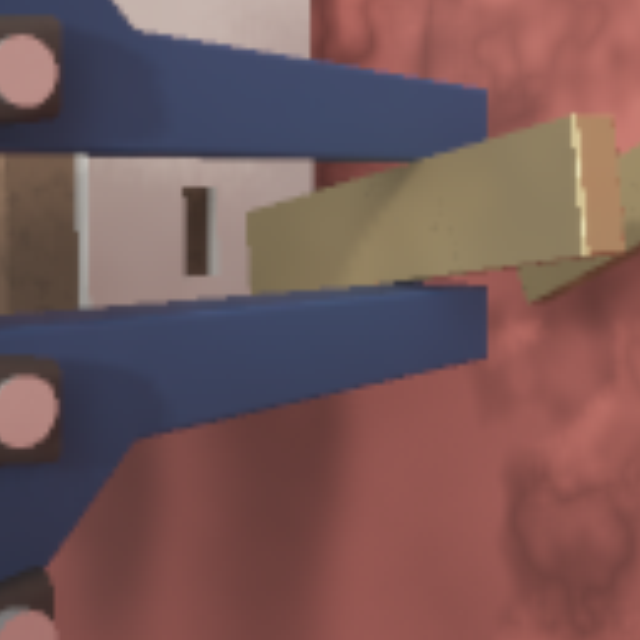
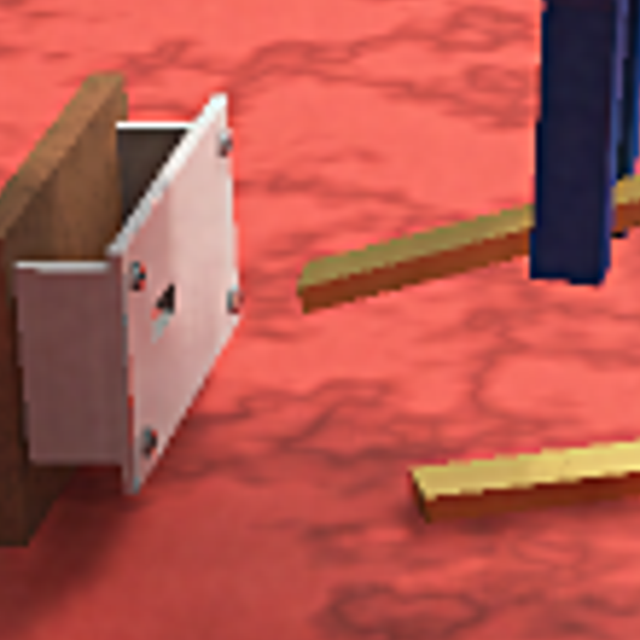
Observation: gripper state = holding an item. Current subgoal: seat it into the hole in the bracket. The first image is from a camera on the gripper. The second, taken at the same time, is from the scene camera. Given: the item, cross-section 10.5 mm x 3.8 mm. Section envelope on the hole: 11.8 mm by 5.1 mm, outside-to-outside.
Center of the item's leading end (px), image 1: (262, 256)
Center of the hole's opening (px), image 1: (201, 231)
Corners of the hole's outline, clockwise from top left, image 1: (183, 186), (216, 186), (218, 275), (184, 277)
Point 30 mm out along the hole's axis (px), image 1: (346, 228)
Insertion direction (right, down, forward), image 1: [-0.75, 0.03, 0.67]
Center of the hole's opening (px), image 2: (163, 310)
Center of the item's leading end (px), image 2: (304, 288)
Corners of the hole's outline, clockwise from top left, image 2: (172, 278), (174, 312), (155, 343), (152, 309)
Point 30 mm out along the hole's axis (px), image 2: (377, 316)
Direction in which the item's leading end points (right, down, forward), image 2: [-0.95, 0.24, 0.19]
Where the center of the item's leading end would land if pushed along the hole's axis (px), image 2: (156, 284)
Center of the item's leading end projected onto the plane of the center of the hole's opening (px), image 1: (167, 255)

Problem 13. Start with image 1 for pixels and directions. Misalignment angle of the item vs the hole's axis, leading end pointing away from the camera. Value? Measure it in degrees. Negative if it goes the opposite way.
+15

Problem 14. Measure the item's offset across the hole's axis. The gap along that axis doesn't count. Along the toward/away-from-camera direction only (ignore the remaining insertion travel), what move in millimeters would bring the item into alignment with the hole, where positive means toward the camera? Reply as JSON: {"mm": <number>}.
{"mm": -5.0}

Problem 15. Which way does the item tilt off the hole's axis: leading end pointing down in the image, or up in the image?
Down

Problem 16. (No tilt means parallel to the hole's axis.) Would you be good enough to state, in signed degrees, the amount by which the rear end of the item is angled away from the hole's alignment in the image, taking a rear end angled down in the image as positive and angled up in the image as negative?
-5°

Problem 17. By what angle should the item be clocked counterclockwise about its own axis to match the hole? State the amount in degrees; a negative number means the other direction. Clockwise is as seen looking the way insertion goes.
0

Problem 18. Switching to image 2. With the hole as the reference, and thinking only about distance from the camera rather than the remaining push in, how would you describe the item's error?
Closer to the camera than the target
